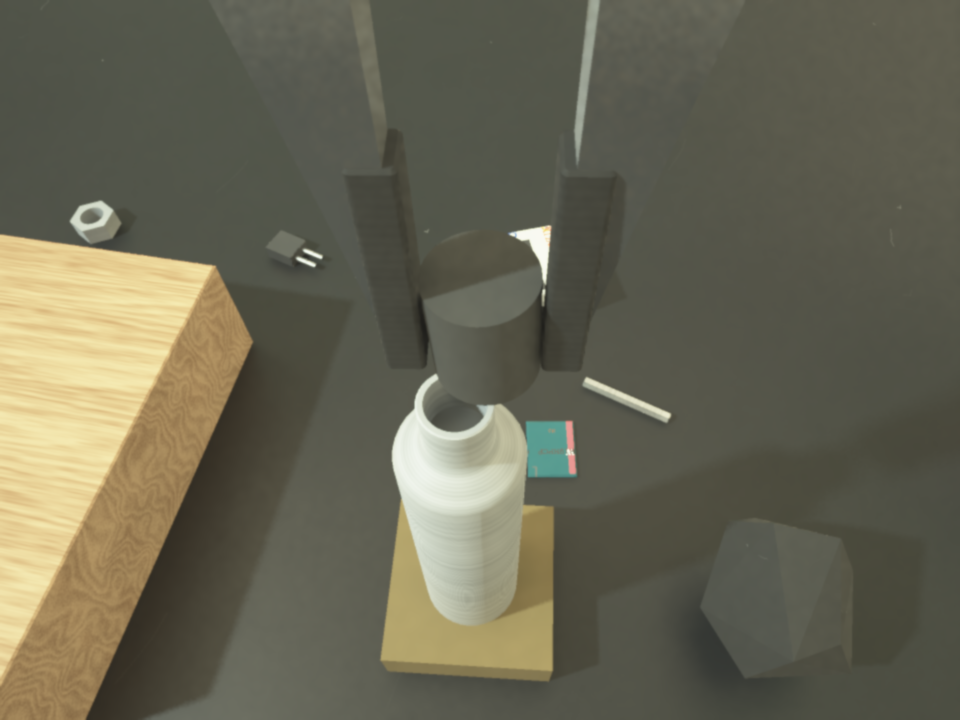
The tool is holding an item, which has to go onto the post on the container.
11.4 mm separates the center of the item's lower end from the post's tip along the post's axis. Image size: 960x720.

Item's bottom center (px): [487, 360]
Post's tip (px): [455, 402]
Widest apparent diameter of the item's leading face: 106 px
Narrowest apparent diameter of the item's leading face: 89 px
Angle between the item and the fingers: 2.3°
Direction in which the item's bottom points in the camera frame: [0.06, 0.54, 0.84]
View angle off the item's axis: 33.1°
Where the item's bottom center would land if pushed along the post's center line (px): [488, 394]

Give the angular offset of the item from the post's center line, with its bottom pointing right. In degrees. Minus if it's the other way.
2.3

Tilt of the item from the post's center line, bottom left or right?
Right

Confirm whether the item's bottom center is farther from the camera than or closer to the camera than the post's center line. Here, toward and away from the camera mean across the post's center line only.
Farther

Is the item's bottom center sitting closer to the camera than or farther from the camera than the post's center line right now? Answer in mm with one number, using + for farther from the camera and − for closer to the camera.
1.3

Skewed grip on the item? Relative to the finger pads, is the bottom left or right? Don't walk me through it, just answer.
Right
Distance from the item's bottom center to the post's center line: 6.2 mm
